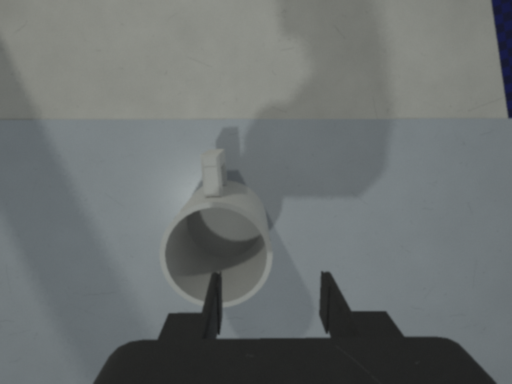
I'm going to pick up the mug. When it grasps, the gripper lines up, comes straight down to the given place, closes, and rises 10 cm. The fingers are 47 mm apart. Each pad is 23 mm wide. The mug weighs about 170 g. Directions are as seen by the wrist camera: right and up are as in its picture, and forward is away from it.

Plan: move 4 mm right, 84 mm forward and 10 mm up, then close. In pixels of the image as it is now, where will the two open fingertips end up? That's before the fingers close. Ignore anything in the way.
(239, 245) and (303, 245)

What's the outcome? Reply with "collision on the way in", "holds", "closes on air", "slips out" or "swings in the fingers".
holds

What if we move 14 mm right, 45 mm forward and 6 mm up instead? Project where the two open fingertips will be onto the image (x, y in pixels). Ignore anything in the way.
(252, 261) and (328, 260)

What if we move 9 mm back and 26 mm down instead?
(220, 358) and (323, 356)
